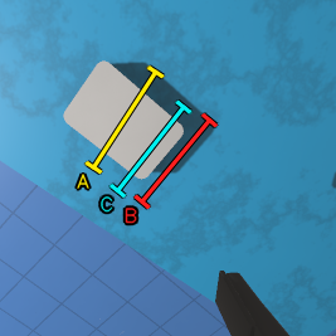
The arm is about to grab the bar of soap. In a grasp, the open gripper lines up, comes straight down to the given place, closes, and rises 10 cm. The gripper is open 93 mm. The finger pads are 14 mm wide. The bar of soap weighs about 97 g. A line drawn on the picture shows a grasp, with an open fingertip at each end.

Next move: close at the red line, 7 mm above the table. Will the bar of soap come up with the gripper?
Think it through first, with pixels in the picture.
Open fingertips: [142, 201] and [209, 120]
Way in: clear.
Between the pads: nothing. They close 8 mm to the side of it.
Answer: No
